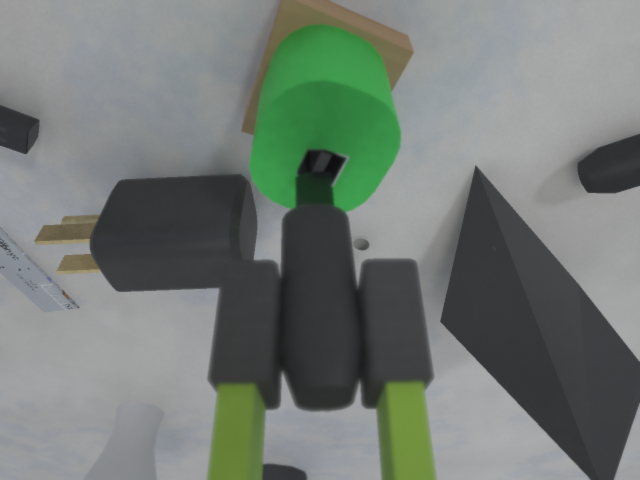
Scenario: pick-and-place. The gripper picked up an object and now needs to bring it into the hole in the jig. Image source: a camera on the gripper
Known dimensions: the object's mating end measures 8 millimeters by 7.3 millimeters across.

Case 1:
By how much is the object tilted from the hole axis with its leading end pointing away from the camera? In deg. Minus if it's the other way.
-1
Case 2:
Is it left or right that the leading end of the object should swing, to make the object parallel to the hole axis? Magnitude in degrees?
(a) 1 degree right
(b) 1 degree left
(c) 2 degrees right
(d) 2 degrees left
c
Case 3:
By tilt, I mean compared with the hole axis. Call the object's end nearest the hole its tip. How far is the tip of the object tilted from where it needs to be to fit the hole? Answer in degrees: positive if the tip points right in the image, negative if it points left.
-2°
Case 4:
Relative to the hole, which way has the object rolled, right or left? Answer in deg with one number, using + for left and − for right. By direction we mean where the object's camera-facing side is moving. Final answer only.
+23
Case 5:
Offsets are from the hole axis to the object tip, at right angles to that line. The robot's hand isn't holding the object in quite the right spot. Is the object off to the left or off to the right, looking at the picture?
It's off to the left.
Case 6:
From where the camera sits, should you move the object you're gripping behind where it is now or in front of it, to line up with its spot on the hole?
In front
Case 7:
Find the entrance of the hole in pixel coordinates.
(320, 167)
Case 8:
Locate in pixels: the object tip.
(313, 186)
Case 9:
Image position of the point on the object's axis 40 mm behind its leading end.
(322, 363)
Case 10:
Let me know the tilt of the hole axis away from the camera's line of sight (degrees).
37 degrees
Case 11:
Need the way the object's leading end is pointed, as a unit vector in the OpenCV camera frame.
[-0.04, -0.74, 0.67]
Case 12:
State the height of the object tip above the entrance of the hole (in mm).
1.4 mm
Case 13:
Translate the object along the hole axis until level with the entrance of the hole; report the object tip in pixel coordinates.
(313, 181)
